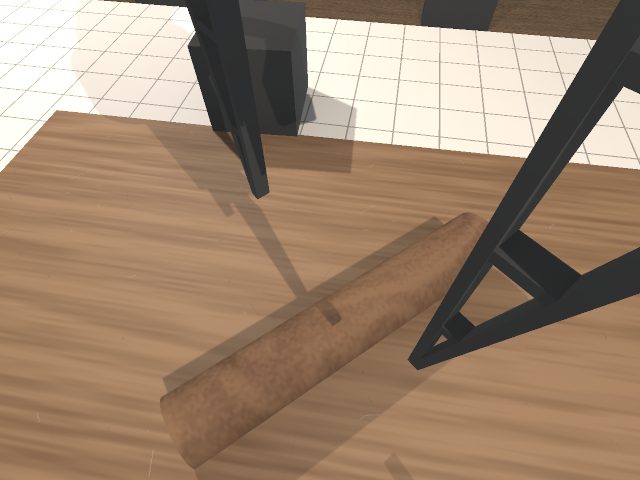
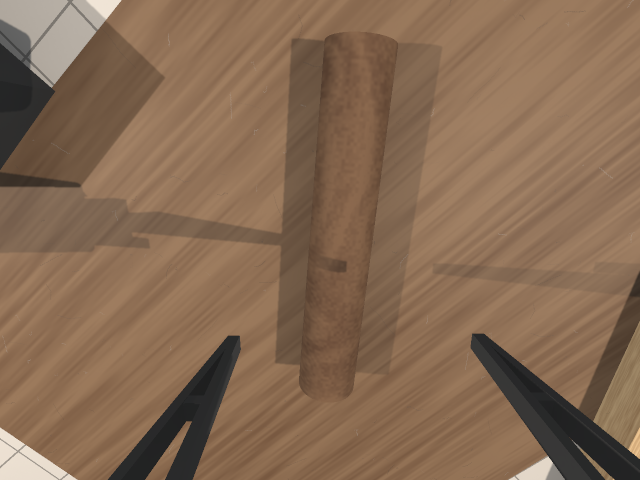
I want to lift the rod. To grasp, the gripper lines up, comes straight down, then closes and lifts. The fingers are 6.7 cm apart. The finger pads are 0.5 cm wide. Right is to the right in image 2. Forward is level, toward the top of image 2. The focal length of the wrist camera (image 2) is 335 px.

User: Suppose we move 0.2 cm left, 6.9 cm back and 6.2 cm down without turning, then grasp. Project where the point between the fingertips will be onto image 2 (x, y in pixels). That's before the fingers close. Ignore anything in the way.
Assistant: [336, 388]

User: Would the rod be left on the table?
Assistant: Yes

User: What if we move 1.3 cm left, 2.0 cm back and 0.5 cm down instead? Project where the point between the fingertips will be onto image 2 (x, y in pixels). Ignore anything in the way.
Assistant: [310, 386]

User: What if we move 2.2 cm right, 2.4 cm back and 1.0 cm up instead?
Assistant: [433, 437]
